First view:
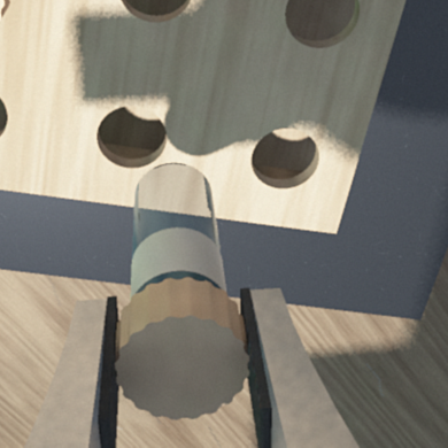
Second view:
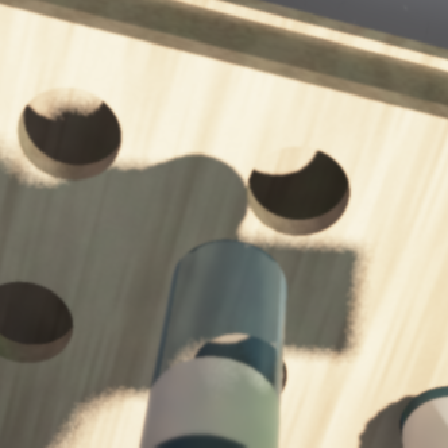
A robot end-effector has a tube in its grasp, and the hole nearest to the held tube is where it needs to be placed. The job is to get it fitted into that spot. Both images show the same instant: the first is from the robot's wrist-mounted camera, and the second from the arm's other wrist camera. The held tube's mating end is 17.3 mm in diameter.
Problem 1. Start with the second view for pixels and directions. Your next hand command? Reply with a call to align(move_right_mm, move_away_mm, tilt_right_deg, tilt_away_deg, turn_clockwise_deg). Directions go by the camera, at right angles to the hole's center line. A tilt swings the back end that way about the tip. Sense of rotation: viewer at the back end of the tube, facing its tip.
align(10.3, 0.7, 1, 0, 0)
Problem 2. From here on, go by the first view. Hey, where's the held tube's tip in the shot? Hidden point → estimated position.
(173, 194)
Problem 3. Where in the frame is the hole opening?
(131, 137)
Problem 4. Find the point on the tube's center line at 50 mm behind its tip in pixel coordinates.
(181, 349)
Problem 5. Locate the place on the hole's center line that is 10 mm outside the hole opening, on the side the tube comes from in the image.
(130, 156)
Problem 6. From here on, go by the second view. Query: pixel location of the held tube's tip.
(229, 284)
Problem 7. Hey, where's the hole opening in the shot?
(298, 192)
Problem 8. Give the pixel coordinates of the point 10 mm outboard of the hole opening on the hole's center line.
(298, 224)
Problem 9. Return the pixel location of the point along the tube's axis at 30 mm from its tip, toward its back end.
(211, 429)
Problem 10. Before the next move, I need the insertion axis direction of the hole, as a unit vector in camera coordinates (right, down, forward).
[0.03, -0.36, 0.93]
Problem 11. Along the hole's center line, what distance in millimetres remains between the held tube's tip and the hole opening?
27.9 mm
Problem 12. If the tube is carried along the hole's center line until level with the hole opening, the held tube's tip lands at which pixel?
(238, 185)
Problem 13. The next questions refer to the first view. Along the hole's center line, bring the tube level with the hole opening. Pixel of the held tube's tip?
(172, 137)
